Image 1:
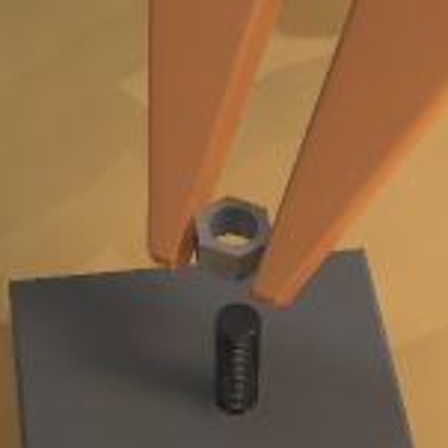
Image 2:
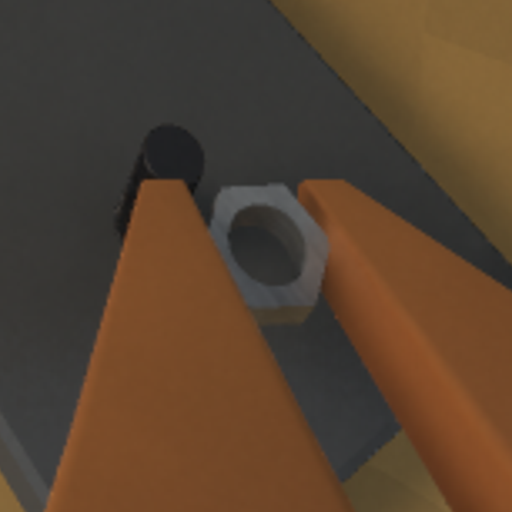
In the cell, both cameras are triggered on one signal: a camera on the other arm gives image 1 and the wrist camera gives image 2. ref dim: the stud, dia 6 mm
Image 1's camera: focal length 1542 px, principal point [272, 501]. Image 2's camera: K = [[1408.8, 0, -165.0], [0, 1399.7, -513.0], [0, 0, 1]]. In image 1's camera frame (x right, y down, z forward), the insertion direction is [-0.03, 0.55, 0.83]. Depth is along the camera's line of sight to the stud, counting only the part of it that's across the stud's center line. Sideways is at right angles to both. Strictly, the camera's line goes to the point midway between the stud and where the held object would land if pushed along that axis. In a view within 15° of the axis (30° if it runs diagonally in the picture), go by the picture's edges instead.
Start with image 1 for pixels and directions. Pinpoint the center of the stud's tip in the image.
[238, 319]

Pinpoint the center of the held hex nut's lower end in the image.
[231, 253]

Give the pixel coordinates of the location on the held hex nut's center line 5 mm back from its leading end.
[233, 226]

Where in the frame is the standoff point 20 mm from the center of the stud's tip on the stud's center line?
[240, 208]

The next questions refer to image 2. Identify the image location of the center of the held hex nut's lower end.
[255, 265]

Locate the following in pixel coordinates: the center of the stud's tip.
[174, 154]

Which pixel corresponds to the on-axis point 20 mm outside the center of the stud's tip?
[220, 52]

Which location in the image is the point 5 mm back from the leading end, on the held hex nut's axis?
[267, 244]

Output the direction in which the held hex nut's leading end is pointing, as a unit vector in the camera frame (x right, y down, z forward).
[0.00, 0.73, 0.69]

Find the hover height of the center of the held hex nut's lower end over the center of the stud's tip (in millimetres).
0.4 mm

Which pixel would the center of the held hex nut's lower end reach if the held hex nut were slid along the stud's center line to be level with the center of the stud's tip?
[254, 266]

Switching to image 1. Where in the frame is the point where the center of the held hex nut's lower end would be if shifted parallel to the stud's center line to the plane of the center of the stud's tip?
[231, 255]

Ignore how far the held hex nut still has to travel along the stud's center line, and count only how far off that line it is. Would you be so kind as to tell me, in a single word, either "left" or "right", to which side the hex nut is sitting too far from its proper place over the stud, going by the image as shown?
left

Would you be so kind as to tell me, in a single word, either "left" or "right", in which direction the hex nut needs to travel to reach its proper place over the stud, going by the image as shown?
right

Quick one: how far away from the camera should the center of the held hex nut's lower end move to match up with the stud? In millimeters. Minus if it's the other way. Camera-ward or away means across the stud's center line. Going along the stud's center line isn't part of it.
-11.0
